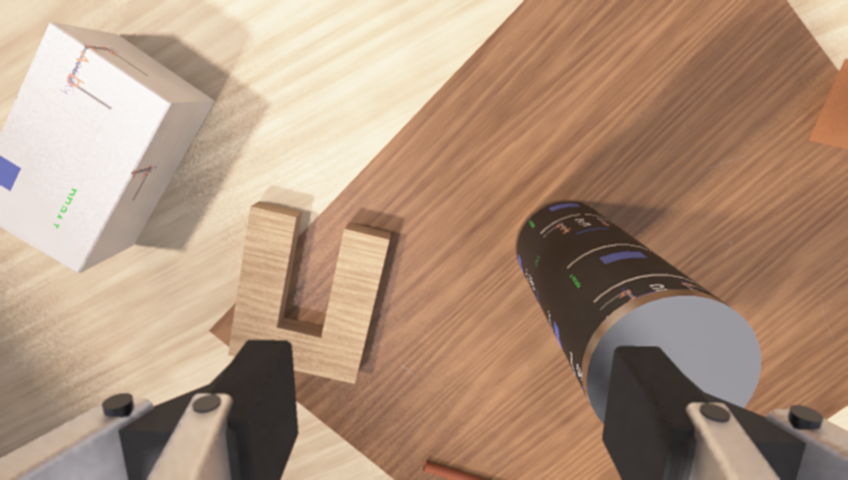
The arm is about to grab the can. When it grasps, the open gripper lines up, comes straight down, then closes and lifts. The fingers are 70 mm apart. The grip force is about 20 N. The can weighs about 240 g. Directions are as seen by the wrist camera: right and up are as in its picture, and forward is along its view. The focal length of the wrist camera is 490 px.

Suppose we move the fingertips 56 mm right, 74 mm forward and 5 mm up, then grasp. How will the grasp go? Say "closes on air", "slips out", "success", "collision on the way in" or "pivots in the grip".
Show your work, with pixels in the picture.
Open fingertips: (495, 315) and (682, 318)
Their height above the table: 99 mm
Way in: a finger hits the can at (745, 403).
Answer: collision on the way in

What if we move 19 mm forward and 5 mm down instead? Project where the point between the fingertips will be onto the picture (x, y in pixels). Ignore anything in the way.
(447, 387)

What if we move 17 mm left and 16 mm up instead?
(375, 320)

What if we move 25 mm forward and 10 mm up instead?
(445, 327)
